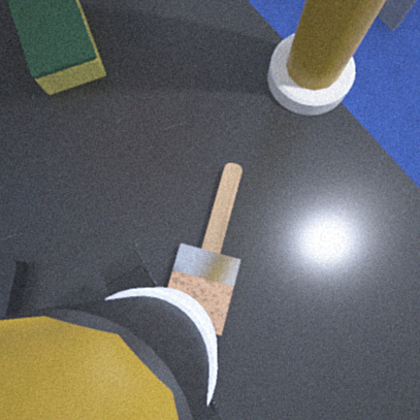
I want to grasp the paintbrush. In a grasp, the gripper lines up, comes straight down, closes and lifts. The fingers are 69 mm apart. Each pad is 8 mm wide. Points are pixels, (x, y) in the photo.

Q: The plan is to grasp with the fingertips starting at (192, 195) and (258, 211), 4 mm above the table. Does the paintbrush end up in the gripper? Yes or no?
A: Yes
